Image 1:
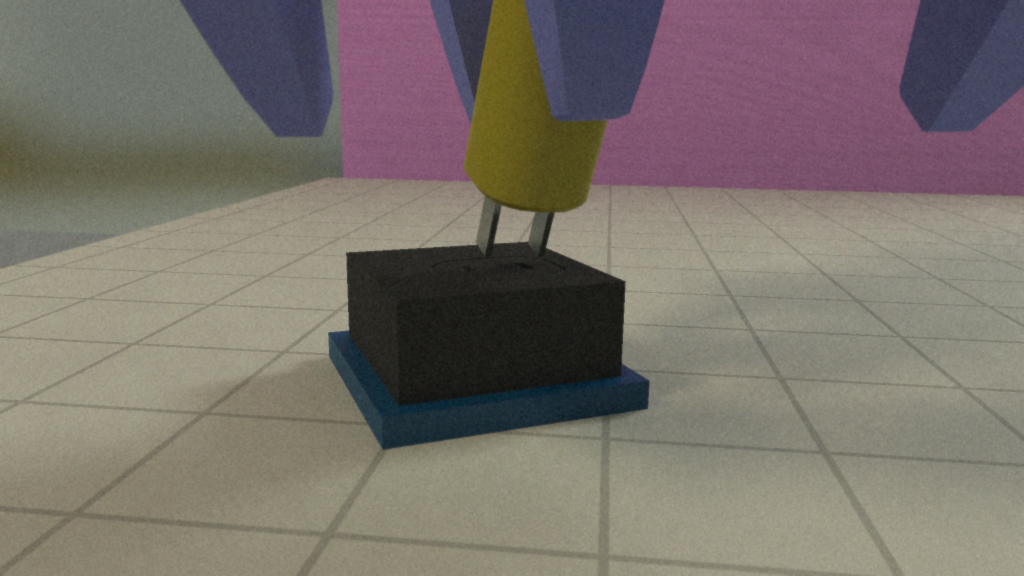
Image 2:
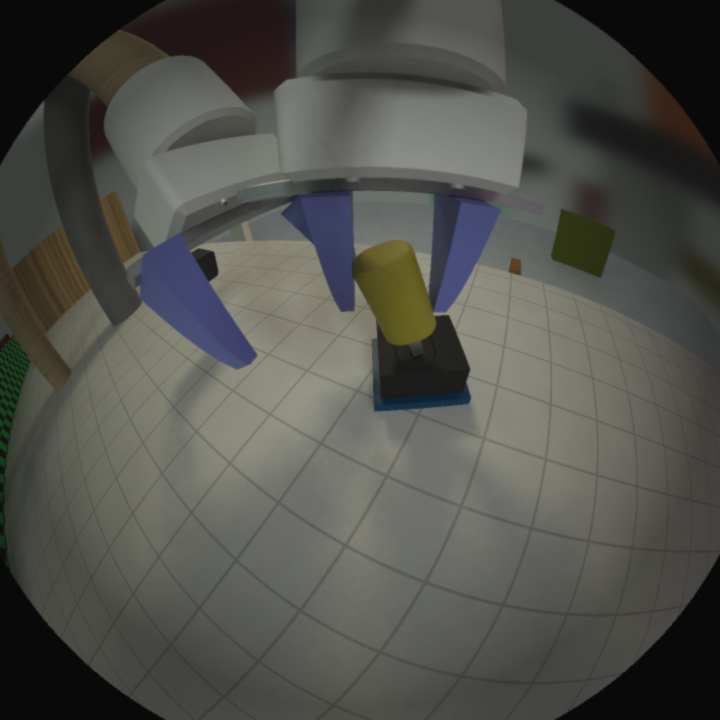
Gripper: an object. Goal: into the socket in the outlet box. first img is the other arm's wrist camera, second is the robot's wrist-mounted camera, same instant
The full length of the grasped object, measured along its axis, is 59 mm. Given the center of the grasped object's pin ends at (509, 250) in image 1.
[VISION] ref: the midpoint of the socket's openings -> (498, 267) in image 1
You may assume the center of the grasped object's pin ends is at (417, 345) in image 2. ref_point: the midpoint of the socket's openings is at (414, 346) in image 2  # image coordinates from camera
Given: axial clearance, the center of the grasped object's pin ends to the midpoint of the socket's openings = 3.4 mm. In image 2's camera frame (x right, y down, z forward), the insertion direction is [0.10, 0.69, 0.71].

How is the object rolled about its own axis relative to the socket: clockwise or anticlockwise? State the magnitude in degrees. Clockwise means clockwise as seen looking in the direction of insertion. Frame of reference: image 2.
0°
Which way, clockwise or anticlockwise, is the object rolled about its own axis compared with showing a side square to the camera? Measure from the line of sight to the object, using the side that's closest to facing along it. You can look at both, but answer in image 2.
Clockwise
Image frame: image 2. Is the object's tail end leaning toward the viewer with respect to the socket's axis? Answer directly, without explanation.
Yes
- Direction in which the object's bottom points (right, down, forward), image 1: [-0.20, 0.86, 0.47]
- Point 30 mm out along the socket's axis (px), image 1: (499, 129)
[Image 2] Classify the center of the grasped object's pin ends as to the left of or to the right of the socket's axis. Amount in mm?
2 mm right
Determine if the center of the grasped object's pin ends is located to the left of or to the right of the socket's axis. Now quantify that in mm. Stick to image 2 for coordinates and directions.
2 mm right
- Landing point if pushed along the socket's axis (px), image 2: (417, 349)
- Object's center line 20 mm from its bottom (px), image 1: (528, 167)
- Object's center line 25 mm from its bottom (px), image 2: (404, 313)
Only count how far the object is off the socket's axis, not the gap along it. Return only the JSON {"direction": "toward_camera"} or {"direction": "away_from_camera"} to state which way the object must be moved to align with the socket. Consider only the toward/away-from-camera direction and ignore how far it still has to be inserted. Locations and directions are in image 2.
{"direction": "away_from_camera"}
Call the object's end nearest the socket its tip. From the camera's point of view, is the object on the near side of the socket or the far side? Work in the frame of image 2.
The near side.
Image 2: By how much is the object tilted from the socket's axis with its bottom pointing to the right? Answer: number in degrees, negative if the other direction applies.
17
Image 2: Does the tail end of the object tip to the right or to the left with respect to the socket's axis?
Left
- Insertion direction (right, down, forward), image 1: [-0.01, 0.97, 0.23]
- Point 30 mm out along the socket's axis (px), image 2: (416, 302)
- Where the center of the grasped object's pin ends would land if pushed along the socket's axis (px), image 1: (509, 265)
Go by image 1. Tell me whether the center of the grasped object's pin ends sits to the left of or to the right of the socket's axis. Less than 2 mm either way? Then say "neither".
Right
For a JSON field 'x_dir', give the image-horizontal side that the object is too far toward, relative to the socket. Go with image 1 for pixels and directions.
right
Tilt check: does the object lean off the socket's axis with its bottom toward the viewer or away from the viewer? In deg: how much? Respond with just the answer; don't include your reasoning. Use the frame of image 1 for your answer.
15° away
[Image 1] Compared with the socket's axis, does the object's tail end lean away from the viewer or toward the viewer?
Toward
